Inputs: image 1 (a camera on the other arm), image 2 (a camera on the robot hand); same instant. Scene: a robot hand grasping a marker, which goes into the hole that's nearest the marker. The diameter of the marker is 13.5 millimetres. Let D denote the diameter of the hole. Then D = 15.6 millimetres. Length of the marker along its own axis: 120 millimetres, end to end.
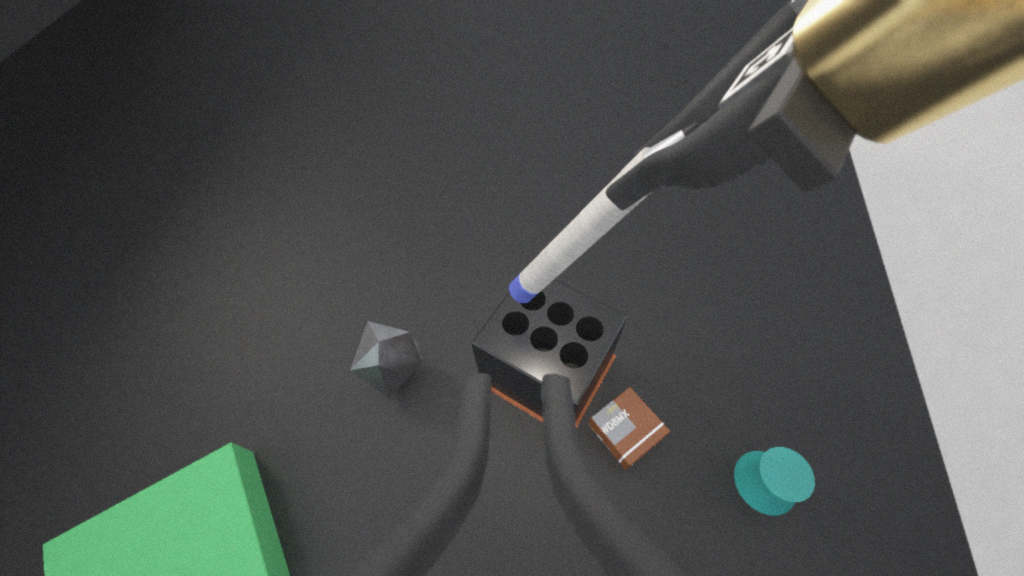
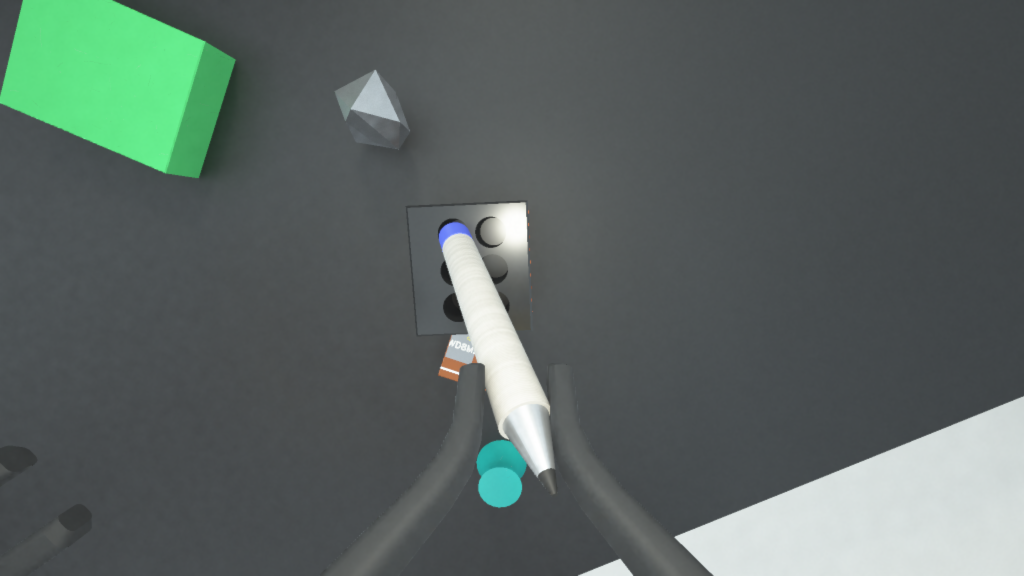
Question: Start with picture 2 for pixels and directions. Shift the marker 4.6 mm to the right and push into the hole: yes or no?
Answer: No. That move goes the wrong way. Swing the marker's rear end 17° to the left and 24° toward the top of the picture, pivoting on its leading end. Move the marker 4.6 mm to the left. Then push it straight in.
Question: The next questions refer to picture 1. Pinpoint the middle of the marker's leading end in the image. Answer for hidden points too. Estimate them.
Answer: [519, 292]
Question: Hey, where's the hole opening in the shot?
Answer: [515, 323]
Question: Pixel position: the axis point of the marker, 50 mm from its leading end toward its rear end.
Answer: [574, 240]
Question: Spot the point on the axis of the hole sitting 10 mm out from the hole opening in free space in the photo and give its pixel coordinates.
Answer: [515, 314]
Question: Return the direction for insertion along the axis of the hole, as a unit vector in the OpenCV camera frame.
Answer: [0.02, 0.53, 0.85]
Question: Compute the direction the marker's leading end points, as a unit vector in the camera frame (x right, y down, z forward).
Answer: [-0.48, 0.47, 0.74]
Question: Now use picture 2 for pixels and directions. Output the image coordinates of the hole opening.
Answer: [453, 234]
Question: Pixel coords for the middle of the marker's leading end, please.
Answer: [454, 235]
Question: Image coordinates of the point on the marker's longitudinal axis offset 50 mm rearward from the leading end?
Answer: [479, 300]
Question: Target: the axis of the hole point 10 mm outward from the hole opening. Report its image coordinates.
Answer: [450, 234]
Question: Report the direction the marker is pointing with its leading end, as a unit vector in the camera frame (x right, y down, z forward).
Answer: [-0.29, -0.53, 0.80]
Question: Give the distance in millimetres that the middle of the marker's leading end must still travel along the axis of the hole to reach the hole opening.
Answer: 27.7 mm
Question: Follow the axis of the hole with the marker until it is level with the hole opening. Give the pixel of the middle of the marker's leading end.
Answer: [462, 234]
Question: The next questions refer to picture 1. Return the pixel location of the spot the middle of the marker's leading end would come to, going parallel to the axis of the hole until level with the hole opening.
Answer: [520, 317]
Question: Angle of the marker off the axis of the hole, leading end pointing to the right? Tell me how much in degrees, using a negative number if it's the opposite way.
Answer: -30
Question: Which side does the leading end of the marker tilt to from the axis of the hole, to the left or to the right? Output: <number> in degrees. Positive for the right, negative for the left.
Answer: -30
